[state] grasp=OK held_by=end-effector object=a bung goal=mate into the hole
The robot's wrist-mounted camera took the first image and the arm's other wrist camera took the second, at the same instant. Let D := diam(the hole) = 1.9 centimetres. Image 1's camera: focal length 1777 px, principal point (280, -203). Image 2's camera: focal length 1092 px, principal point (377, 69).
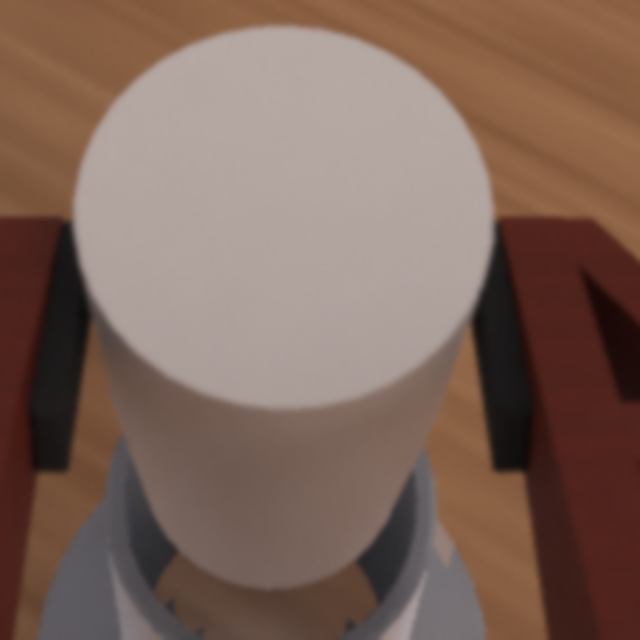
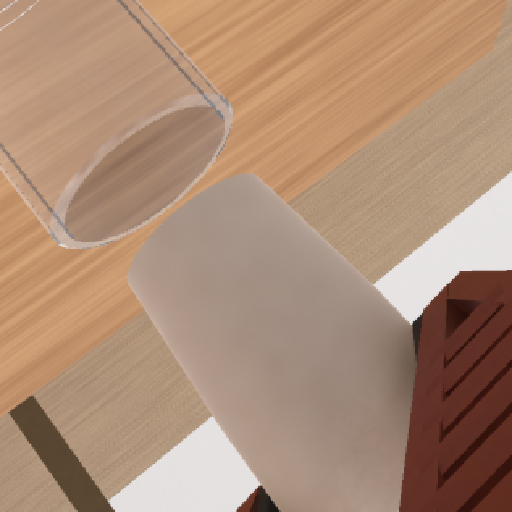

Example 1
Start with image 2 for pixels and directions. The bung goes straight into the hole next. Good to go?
Yes. It's lined up and straight, so push it straight in.
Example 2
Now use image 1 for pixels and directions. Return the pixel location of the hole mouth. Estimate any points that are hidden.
(270, 496)
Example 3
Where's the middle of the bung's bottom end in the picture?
(271, 452)
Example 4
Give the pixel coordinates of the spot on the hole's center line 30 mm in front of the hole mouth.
(281, 295)
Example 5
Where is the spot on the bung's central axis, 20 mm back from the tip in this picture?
(278, 312)
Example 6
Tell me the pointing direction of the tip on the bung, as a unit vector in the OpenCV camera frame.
[-0.02, 0.65, 0.76]
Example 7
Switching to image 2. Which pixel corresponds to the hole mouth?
(148, 175)
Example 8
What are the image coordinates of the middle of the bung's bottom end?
(196, 232)
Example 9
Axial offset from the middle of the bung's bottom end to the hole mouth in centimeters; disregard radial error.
0.80 cm
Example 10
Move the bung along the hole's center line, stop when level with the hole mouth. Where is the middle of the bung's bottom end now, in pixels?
(148, 174)
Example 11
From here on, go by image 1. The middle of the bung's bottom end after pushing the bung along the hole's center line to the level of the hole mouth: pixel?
(269, 497)
